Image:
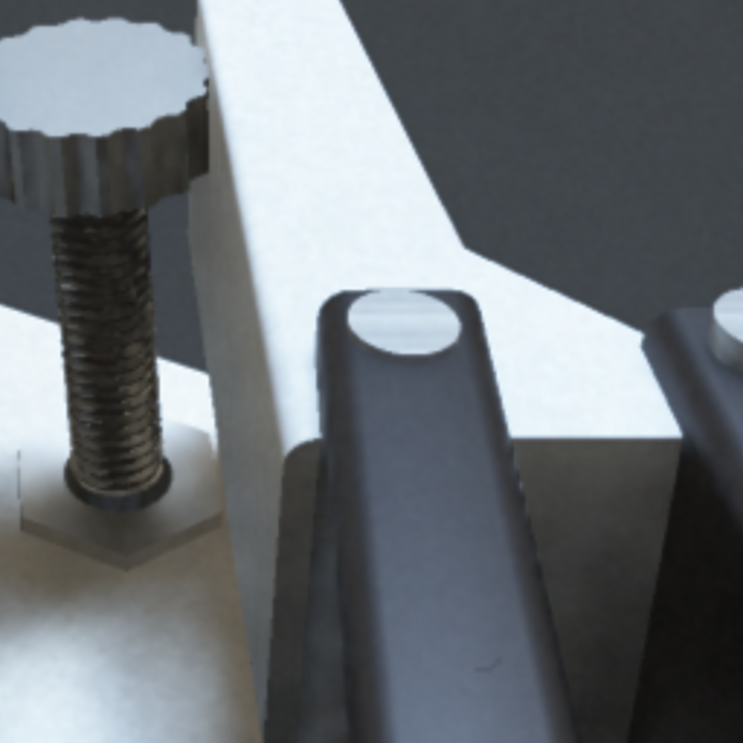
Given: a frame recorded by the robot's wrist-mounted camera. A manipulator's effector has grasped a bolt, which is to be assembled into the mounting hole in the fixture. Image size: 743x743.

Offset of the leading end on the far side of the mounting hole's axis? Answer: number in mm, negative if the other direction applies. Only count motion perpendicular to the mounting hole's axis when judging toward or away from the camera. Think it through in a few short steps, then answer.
Leading end at (118, 468), mounting hole at (118, 473)
Gap along the axis ≈ 0.4 mm
Pushed straight in, it lands at (118, 473)
Its miss has a component of 0.2 px to the near side
Scale that way ≈ 10.95 px/mm
Offset = 0.2 / 10.95 = 0.0 mm
=> 0.0
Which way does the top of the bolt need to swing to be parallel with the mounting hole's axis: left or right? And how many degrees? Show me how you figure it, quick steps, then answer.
Leading end at (118, 468)
20 mm back along its center line: (97, 200)
If it were straight, that would be at (125, 209)
The difference has a component of 28.6 px left
At about 17.01 px/mm, that's 28.6 / 17.01 = 1.7 mm
Its top leans asin(1.7 / 20) = 5° that way, so its leading end points right
=> Right, 5°
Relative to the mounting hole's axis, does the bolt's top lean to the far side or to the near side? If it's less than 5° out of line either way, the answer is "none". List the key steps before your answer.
If it were straight, the bolt would be seen about 48° from end-on
It's seen about 50° from end-on
Its top leans 50 - 48 = 2° to the far side, so its leading end points to the near side
=> none
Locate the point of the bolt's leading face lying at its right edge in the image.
(163, 467)
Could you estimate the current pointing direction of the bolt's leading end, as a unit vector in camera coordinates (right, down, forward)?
[0.08, 0.90, 0.43]
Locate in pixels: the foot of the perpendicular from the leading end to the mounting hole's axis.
(118, 468)
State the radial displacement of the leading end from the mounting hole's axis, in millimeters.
0.0 mm
